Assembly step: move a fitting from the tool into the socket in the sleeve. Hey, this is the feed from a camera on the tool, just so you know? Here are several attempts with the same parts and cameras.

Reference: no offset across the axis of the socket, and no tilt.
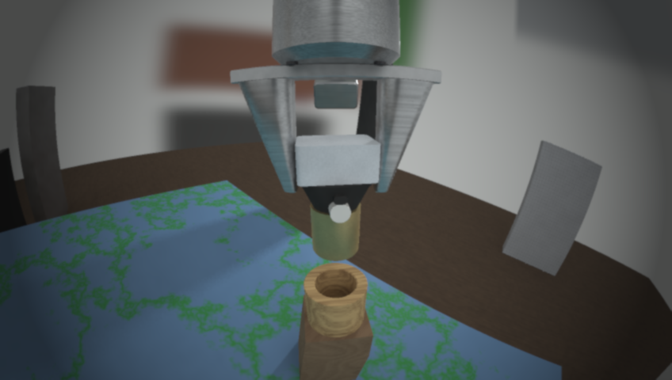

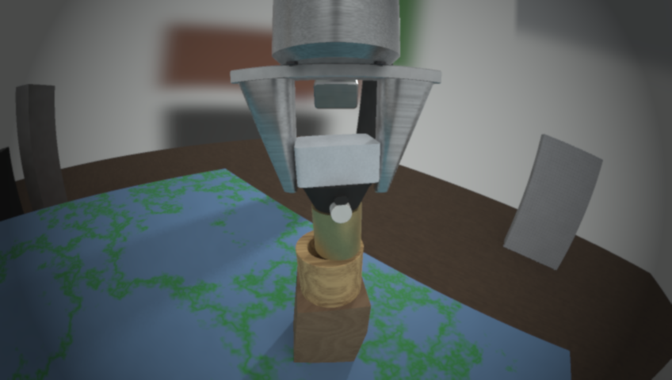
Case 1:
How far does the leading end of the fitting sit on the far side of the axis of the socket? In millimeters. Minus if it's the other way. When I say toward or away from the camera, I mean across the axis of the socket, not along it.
-5.3

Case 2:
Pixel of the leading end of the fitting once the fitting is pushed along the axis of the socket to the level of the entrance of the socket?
(337, 250)

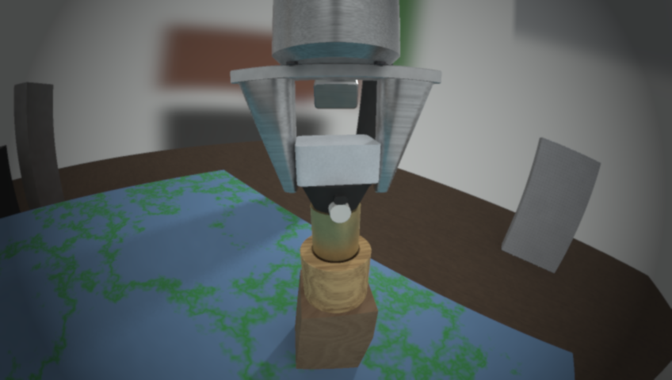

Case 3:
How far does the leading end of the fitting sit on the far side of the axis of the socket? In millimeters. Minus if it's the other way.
0.1

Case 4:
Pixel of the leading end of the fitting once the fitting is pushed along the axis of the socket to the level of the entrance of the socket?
(335, 247)

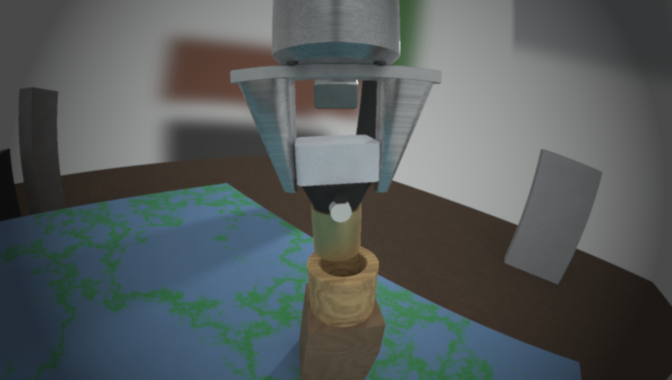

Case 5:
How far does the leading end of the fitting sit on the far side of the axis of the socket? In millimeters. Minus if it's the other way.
3.6

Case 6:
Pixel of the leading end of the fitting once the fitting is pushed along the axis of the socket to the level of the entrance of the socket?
(337, 257)

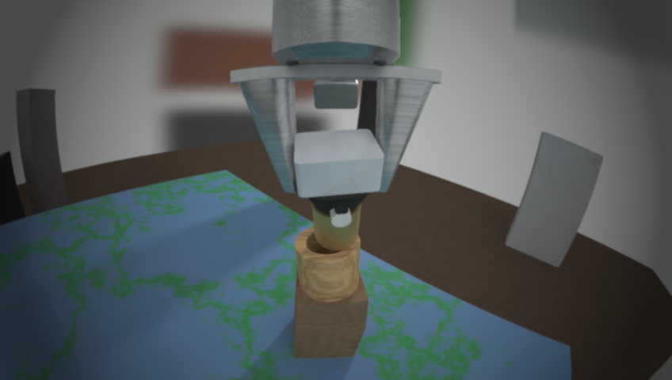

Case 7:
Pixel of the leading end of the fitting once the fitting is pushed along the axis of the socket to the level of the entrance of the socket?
(336, 240)

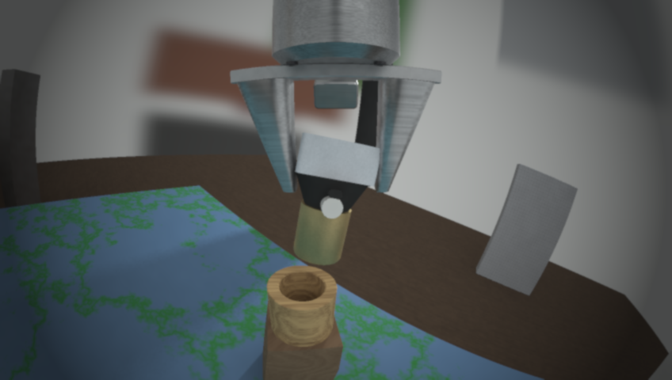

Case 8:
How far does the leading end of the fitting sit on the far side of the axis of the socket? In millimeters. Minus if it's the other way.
2.7

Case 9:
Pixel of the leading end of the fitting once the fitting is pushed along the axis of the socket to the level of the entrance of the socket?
(315, 282)

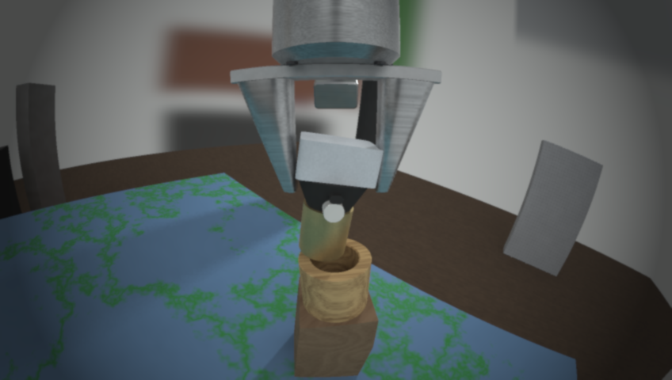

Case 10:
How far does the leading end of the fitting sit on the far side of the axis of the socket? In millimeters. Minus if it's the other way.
4.8

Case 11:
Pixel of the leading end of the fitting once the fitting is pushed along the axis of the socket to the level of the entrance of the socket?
(321, 251)

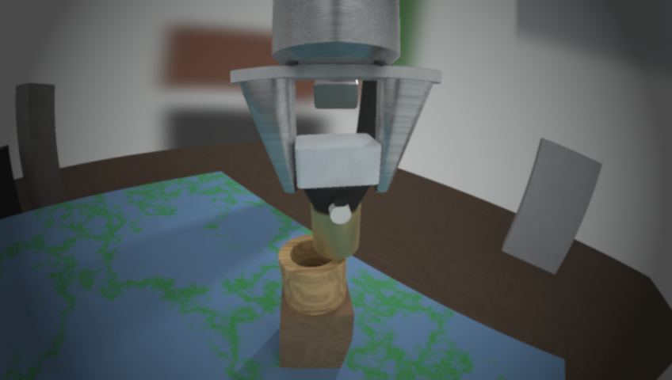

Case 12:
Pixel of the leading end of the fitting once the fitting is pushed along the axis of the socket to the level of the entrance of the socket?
(335, 252)
